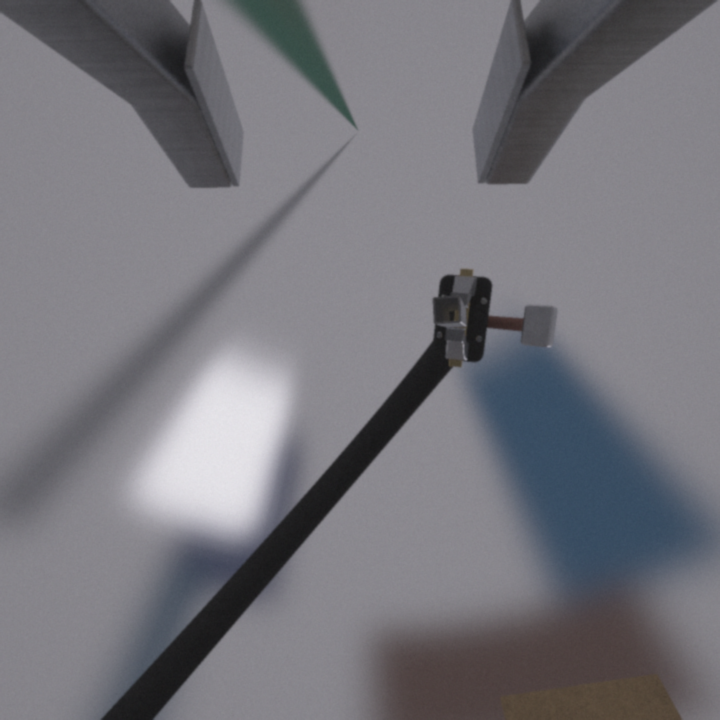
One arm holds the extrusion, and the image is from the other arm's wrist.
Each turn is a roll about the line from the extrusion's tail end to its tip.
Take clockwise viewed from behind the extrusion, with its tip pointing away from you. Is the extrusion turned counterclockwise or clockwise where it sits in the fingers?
clockwise
